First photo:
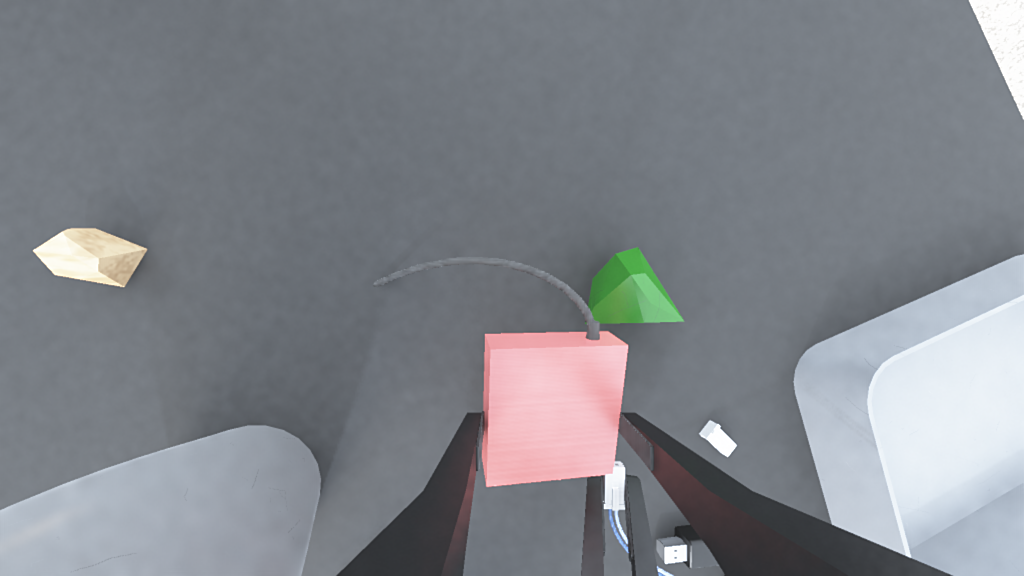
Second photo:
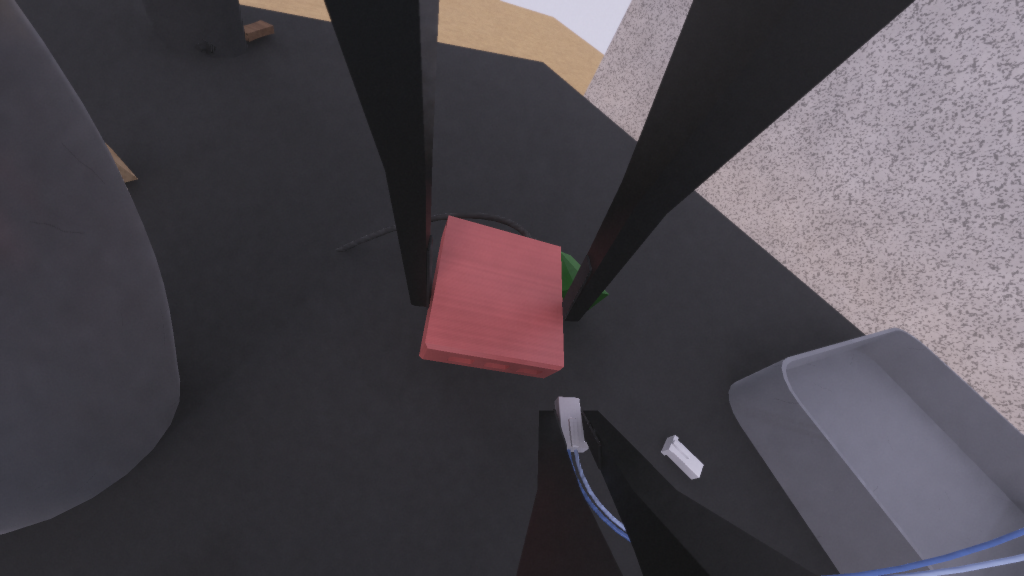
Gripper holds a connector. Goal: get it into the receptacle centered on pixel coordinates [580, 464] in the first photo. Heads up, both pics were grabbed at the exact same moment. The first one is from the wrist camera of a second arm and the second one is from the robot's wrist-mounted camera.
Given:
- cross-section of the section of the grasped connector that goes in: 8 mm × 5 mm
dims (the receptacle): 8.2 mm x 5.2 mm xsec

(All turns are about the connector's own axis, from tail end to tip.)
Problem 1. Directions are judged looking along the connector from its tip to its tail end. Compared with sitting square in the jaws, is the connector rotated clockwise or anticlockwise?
anticlockwise
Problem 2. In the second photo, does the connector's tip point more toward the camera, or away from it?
away
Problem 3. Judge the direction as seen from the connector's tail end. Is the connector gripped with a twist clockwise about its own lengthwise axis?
yes
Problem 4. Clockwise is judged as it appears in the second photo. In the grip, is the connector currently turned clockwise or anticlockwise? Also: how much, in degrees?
12° clockwise
